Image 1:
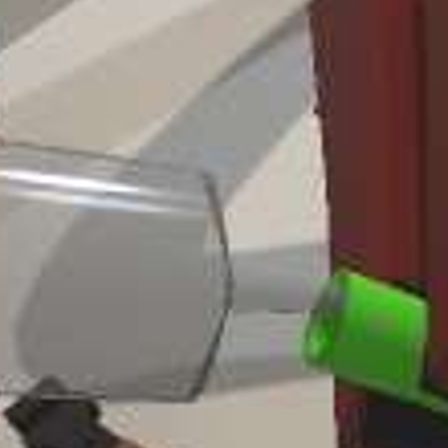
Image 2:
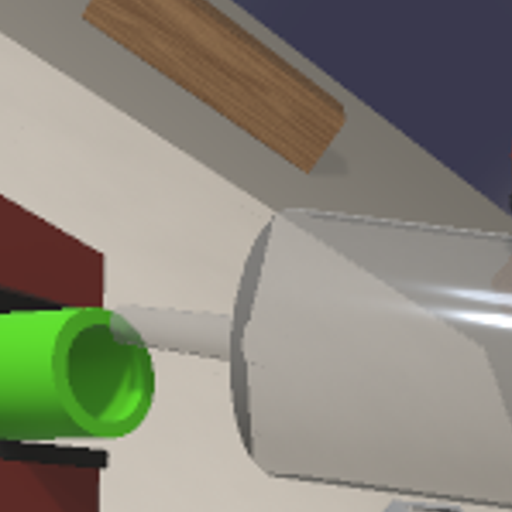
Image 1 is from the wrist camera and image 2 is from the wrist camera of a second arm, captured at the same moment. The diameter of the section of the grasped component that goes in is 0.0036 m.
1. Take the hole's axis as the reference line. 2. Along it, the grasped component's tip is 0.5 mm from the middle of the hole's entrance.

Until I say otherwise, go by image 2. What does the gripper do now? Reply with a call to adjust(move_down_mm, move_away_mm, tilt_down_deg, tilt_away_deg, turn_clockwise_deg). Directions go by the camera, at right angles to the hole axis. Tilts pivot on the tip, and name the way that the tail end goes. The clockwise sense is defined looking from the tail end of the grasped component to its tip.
adjust(3.6, -1.6, -10, -11, 0)
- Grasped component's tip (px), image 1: (339, 300)
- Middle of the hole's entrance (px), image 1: (325, 317)
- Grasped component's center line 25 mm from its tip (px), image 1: (41, 272)
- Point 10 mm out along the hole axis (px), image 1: (224, 279)
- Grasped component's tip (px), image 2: (121, 323)
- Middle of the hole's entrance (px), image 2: (106, 373)
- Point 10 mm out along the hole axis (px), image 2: (219, 368)
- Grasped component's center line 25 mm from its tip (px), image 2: (445, 366)
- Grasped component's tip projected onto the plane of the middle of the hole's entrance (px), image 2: (115, 324)
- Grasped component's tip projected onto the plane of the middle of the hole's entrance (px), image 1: (344, 302)

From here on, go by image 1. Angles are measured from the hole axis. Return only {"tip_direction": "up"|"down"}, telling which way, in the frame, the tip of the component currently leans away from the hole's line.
{"tip_direction": "up"}

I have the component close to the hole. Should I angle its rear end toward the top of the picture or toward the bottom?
Top
